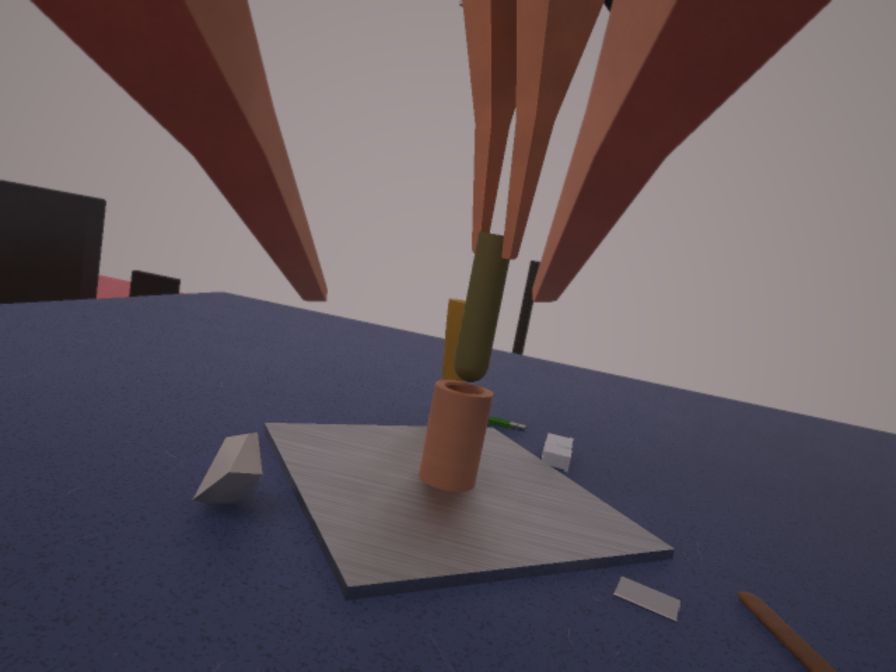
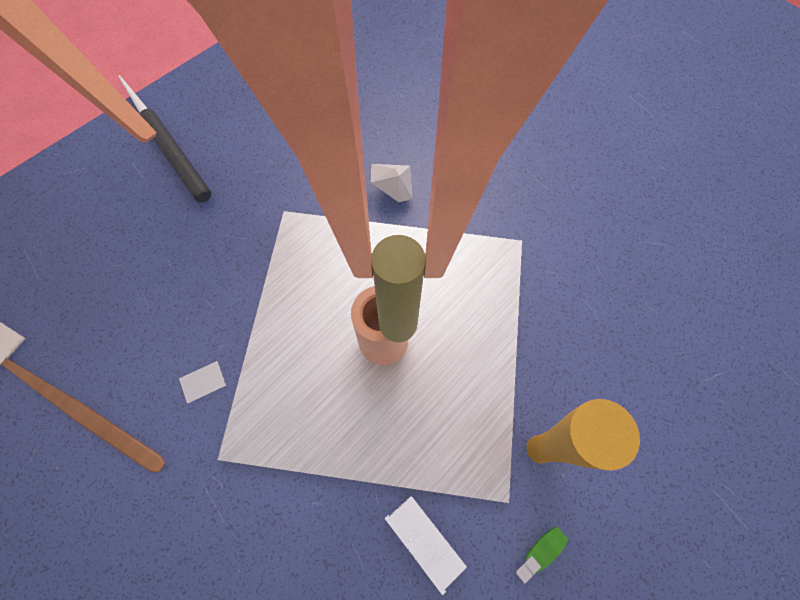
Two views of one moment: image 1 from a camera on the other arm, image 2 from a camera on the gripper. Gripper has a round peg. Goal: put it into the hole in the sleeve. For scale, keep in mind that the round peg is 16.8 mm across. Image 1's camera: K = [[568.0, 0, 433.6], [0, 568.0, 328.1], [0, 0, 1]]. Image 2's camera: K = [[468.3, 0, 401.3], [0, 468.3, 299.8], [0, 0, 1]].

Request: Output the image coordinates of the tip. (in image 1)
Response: [468, 381]
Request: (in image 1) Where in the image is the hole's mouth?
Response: [464, 388]
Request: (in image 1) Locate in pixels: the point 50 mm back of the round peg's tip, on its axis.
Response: [487, 279]
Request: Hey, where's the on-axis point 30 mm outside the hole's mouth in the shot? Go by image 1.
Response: [476, 325]
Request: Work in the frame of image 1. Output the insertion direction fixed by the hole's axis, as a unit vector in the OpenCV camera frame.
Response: [-0.18, 0.97, 0.13]
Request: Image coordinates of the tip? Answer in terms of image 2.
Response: [398, 329]
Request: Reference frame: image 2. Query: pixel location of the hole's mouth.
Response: [380, 312]
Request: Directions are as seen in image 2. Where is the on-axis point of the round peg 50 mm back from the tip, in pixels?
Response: [398, 285]
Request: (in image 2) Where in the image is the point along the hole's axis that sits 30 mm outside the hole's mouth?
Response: [378, 287]
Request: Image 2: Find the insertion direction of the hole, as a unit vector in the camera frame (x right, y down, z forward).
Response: [-0.01, 0.36, 0.93]
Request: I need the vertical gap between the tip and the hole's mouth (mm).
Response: 1.1 mm
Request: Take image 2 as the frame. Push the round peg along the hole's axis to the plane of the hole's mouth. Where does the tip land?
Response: [398, 329]
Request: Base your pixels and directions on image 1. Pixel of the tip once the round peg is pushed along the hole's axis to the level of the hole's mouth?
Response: [467, 383]
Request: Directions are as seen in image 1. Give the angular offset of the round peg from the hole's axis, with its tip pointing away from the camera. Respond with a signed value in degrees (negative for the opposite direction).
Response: 0
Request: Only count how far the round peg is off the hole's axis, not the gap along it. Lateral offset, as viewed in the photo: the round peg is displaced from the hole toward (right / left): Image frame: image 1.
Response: Right
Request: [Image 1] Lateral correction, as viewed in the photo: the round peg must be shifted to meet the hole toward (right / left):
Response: Left
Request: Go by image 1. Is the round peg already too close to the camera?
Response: No
